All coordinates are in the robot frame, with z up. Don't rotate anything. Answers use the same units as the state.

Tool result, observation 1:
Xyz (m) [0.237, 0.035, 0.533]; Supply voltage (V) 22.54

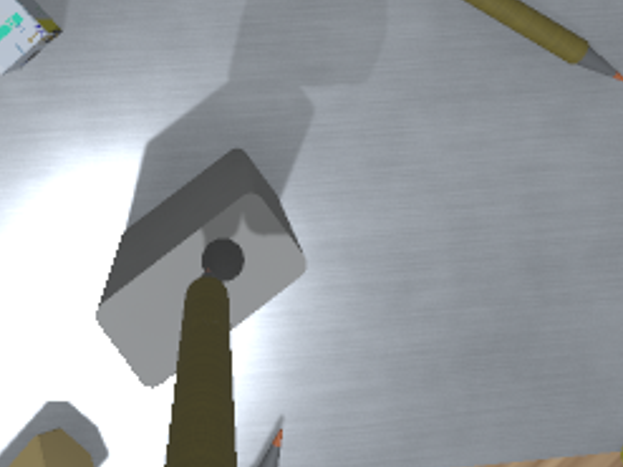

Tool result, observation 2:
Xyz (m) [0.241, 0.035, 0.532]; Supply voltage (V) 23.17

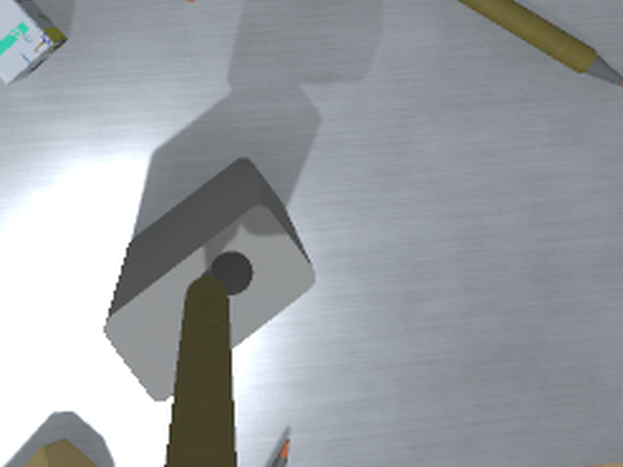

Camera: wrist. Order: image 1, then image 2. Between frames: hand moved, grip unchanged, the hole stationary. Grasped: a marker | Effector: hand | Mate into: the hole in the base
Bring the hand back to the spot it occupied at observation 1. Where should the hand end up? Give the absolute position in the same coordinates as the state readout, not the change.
[0.237, 0.035, 0.533]
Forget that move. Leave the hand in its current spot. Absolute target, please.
[0.241, 0.035, 0.532]
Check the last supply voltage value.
23.17 V
